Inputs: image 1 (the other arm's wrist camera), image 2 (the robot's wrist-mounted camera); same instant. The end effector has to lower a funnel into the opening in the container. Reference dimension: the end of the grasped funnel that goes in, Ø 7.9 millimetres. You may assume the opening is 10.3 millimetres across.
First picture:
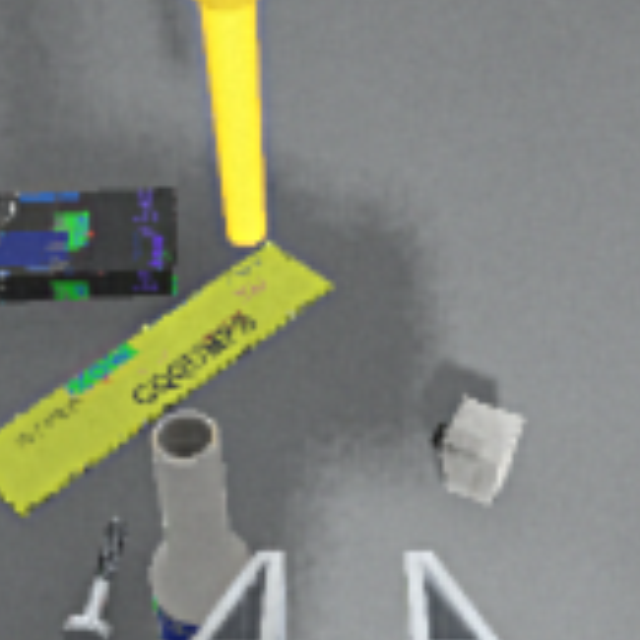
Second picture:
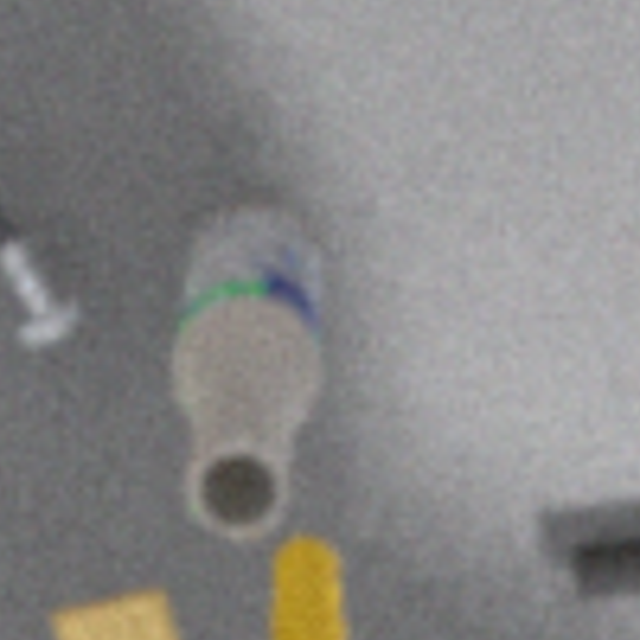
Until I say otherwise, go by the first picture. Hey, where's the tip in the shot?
(246,231)
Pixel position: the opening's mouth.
(184,436)
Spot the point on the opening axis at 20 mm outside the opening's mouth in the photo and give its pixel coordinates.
(175,364)
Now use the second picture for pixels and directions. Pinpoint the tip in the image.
(305,564)
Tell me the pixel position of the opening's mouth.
(237,490)
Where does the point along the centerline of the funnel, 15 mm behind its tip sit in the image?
(307,632)
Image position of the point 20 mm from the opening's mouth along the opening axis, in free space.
(232,555)
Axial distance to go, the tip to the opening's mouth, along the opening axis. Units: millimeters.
48 mm
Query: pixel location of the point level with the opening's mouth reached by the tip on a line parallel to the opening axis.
(306,406)
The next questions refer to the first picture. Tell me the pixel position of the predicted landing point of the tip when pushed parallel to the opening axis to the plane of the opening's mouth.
(258,417)
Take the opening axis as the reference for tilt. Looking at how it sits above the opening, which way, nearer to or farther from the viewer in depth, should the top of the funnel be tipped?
Away from the viewer
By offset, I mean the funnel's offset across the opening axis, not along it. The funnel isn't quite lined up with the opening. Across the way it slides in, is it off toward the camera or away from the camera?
away
